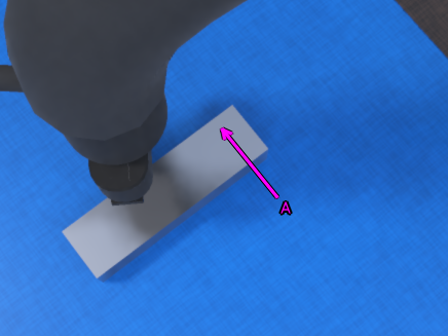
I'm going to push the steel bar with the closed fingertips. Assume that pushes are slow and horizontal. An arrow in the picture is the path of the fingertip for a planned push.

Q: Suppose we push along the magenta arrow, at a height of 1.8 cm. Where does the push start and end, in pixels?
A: From [277, 196] to [222, 129]

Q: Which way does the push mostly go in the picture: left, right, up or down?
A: up

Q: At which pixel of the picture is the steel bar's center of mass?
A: [167, 194]

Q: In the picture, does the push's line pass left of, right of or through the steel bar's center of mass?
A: Right of it

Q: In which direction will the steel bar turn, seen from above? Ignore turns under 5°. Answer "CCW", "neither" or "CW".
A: CCW
